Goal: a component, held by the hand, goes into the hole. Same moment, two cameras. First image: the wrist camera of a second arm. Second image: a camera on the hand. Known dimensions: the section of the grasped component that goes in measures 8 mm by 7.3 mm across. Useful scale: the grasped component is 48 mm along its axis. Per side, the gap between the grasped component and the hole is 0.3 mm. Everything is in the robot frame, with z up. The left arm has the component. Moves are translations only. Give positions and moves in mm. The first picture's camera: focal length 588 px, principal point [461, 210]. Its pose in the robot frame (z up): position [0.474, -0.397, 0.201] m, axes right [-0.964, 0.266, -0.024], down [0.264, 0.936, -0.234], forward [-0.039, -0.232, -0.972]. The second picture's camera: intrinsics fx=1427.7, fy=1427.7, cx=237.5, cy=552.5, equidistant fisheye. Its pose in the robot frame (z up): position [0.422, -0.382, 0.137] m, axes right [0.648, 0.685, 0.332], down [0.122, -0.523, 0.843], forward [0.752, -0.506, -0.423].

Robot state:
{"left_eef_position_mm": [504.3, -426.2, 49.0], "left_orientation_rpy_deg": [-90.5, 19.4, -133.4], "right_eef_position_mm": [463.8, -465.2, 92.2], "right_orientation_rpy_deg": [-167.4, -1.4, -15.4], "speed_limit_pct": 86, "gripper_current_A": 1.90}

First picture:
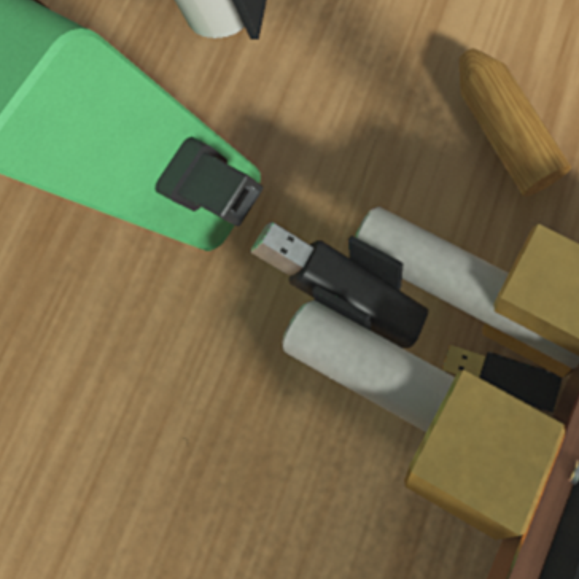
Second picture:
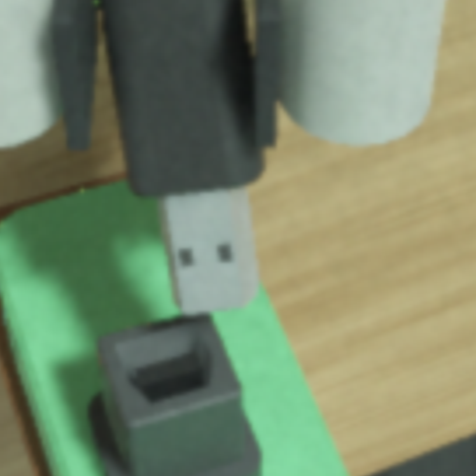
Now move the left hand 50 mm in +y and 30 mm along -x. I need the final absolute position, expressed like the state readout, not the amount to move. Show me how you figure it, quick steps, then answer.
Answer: Now at [504.3, -426.2, 49.0]
Move by [-30.0, 50.0, 0.0]
x: 504.3 - 30.0 = 474.3
y: -426.2 + 50.0 = -376.2
z: 49.0 + 0.0 = 49.0
Answer: [474.3, -376.2, 49.0]
